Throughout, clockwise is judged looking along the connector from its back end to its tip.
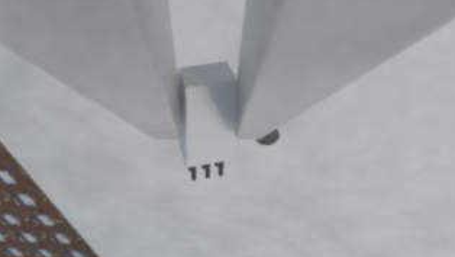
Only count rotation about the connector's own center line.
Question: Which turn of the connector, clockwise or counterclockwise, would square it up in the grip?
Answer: Clockwise
